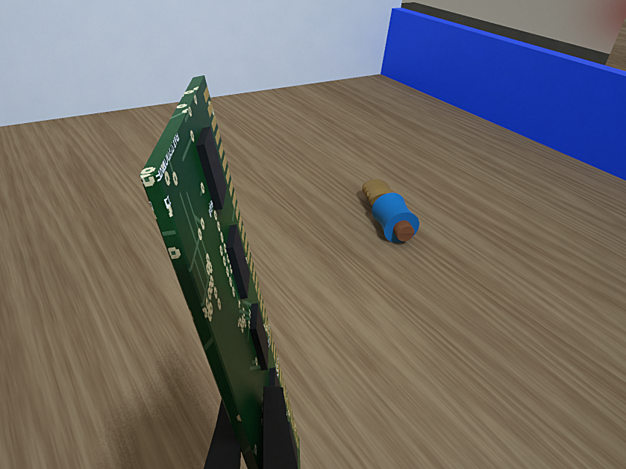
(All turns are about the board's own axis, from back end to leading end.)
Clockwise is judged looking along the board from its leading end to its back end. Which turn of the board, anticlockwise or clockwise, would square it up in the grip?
anticlockwise
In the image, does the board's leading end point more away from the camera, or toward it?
away
